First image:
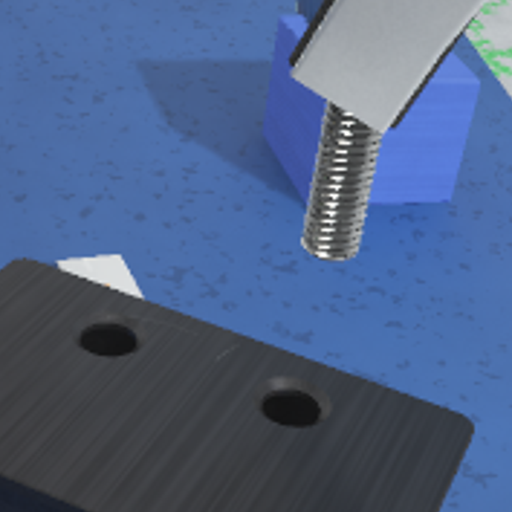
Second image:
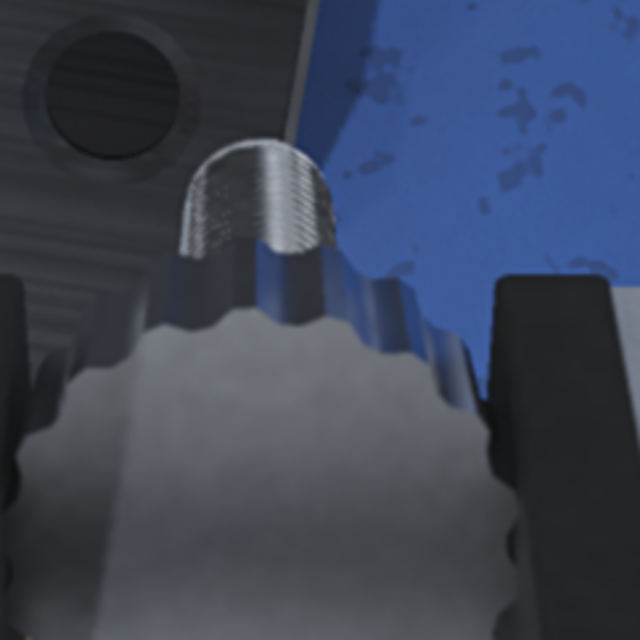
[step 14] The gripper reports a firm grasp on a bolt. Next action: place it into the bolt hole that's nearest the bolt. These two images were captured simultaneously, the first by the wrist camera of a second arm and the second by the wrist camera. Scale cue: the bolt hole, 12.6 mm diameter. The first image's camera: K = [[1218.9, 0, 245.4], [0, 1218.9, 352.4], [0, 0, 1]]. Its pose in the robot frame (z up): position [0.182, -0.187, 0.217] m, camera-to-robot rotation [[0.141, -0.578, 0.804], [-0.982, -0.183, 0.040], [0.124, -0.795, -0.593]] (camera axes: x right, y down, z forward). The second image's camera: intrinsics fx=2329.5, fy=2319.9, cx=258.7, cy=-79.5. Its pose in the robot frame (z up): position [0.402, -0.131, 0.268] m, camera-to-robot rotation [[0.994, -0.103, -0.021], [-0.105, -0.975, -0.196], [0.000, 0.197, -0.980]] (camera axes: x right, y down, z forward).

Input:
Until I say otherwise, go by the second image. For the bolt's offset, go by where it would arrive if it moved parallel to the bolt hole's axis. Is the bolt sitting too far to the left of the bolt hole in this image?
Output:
No
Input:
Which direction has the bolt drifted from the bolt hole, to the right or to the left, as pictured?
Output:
It has drifted to the right.
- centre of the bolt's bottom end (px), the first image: [329, 247]
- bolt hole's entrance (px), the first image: [292, 401]
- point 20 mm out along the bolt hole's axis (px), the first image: [306, 324]
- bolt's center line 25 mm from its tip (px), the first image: [351, 136]
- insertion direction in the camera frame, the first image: [-0.12, 0.80, 0.59]
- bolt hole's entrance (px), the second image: [111, 100]
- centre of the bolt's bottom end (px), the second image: [259, 206]
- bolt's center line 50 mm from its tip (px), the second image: [259, 475]
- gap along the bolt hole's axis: 30.2 mm
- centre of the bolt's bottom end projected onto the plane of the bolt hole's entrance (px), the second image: [259, 103]
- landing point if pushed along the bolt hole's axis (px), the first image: [306, 365]
